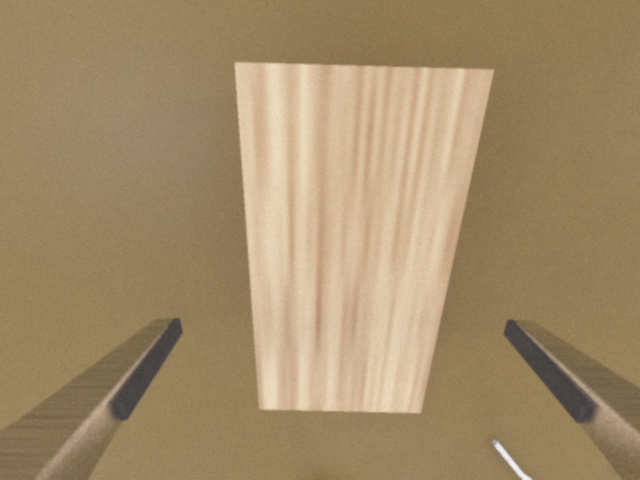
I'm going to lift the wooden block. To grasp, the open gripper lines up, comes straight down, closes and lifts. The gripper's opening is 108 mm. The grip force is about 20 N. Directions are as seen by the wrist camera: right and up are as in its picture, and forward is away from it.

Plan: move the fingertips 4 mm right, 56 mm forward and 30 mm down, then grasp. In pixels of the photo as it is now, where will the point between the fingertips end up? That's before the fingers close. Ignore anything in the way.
(341, 352)

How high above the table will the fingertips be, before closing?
17 mm

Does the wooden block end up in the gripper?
No

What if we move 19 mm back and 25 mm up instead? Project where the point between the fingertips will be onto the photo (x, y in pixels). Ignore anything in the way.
(348, 252)

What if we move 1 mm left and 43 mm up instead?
(338, 197)

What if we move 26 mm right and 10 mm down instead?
(421, 356)
